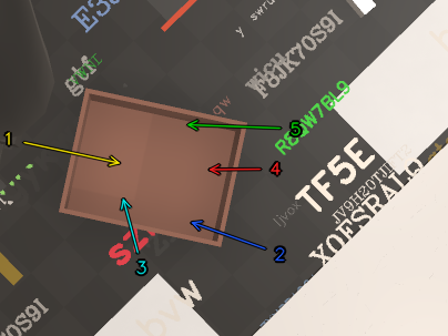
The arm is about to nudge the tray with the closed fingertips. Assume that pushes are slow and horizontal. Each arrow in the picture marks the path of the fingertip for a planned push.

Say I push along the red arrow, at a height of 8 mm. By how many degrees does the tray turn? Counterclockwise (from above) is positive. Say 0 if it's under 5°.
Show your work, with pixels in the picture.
The push goes from [260, 169] to [210, 169].
In the picture, it goes mostly left.
The center of mass is at [151, 169].
The push's line passes through the center of mass.
Pushing left, through the center of mass, slides it with almost no turn.
Answer: 0
